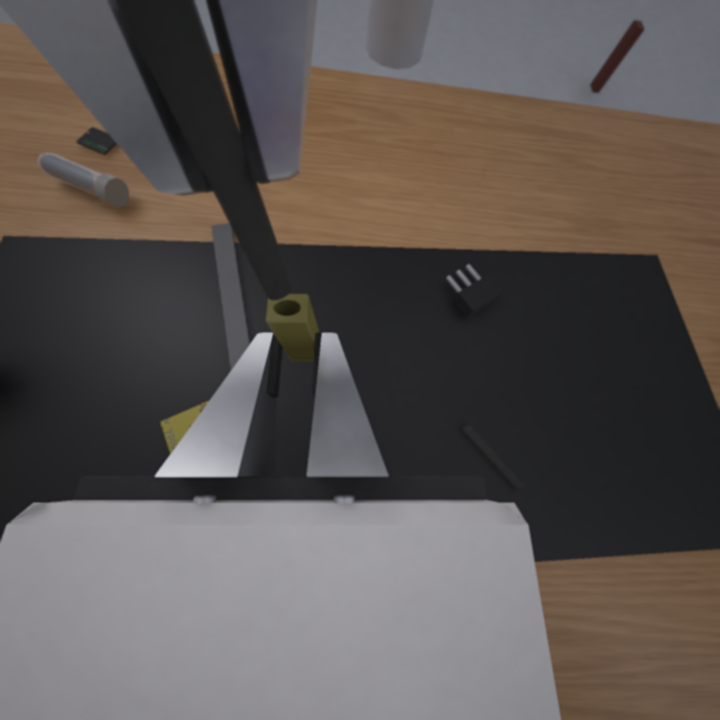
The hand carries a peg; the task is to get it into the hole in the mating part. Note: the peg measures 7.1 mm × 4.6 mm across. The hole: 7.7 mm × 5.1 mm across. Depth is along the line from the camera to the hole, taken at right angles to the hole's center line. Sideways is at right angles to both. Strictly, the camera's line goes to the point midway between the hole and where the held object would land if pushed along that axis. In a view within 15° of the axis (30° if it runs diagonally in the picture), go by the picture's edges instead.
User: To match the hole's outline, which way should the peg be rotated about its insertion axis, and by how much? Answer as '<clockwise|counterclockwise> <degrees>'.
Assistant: clockwise 33

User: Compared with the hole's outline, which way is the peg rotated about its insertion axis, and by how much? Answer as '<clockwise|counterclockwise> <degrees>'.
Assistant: counterclockwise 33

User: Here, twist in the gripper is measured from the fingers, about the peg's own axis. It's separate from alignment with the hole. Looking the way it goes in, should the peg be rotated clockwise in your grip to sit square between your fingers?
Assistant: Yes

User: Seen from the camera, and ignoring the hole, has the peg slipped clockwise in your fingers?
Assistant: No

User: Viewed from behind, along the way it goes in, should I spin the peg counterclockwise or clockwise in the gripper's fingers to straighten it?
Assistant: clockwise
